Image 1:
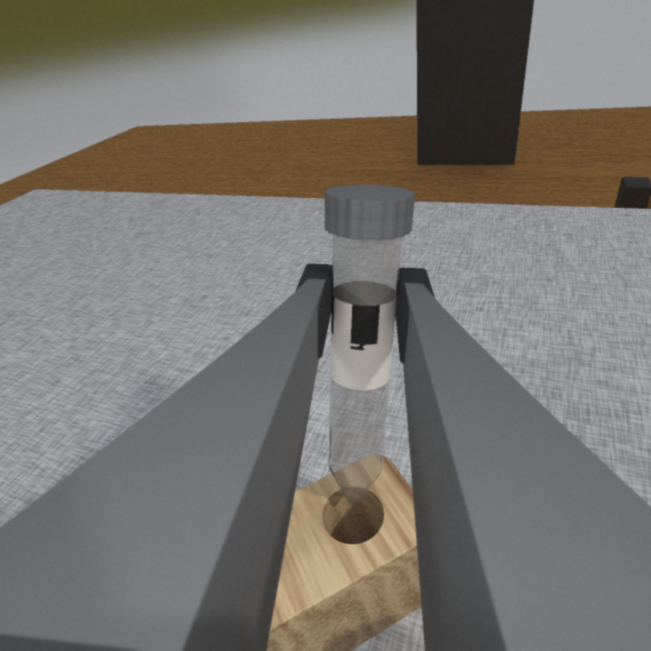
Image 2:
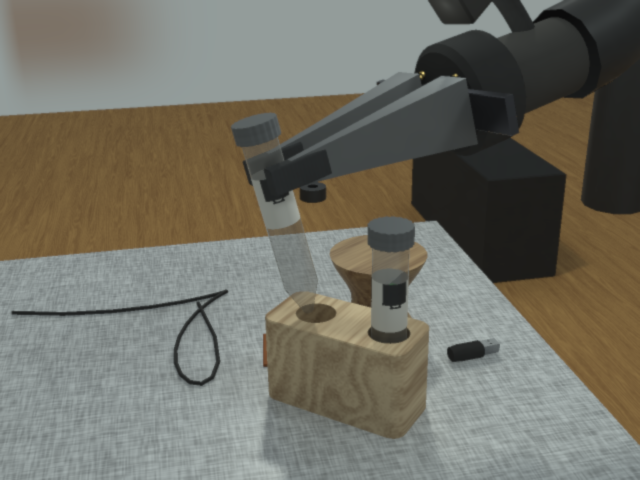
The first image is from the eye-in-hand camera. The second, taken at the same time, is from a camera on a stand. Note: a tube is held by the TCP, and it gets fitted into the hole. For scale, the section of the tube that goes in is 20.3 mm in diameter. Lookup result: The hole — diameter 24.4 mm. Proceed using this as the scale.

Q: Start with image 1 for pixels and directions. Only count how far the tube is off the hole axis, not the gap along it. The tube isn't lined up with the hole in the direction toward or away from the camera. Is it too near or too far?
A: Too far
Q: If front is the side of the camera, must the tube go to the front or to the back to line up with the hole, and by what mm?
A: To the front, 4.5 mm.
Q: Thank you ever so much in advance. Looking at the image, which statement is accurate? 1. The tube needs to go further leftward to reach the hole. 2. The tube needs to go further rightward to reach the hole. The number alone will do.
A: 1
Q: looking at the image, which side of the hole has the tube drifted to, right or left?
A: right
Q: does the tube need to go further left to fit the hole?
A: yes
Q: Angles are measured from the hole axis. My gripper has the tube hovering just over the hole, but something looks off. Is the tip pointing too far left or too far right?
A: Too far left.
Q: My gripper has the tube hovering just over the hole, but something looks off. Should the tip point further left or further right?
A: Further right.
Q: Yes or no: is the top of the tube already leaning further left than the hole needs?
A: no
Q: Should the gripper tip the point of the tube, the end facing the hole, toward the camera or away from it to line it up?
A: Away from it
